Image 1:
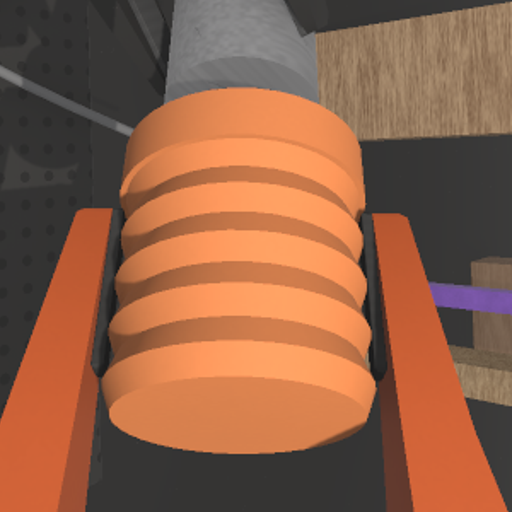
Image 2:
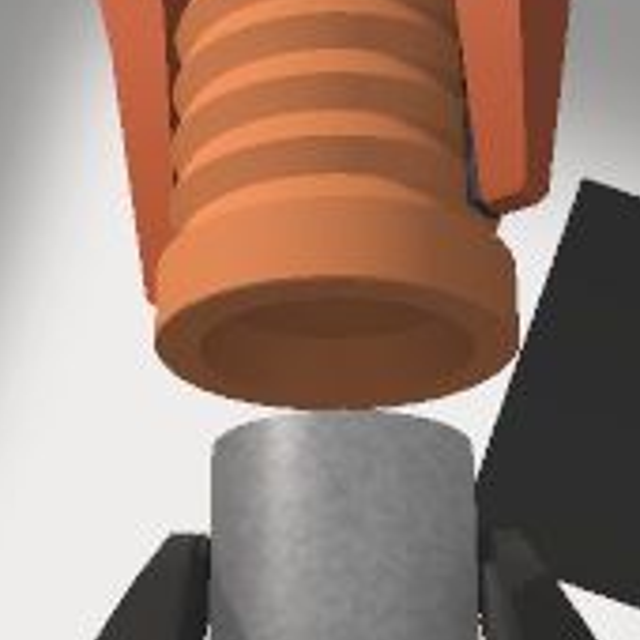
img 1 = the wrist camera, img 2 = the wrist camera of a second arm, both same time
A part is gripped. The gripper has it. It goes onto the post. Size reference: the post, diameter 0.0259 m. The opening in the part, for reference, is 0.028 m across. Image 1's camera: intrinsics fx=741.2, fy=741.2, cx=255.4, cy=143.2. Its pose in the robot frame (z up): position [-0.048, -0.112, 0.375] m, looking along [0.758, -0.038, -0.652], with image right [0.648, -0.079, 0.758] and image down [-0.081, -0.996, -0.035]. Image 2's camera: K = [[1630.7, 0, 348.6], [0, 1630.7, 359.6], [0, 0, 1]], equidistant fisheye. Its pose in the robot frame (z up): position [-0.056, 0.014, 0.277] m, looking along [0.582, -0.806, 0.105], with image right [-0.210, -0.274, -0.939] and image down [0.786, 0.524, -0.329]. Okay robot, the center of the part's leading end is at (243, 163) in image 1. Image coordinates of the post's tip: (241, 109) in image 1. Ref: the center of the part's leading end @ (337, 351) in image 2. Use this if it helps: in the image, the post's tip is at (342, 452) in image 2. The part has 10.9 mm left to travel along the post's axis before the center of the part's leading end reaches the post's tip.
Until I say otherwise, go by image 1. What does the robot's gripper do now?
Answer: It's lined up and straight, so slide it straight on.

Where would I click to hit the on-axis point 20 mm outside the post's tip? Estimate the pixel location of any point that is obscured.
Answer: (239, 212)

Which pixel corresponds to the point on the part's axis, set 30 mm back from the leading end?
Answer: (239, 345)

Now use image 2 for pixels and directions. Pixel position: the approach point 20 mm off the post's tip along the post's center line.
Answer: (340, 268)

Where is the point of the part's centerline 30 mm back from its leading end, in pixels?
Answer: (335, 95)

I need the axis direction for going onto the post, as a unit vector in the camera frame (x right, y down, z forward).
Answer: [0.01, 0.93, -0.36]

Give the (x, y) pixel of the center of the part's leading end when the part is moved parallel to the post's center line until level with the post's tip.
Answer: (338, 453)

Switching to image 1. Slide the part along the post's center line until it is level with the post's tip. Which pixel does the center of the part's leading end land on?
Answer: (244, 109)
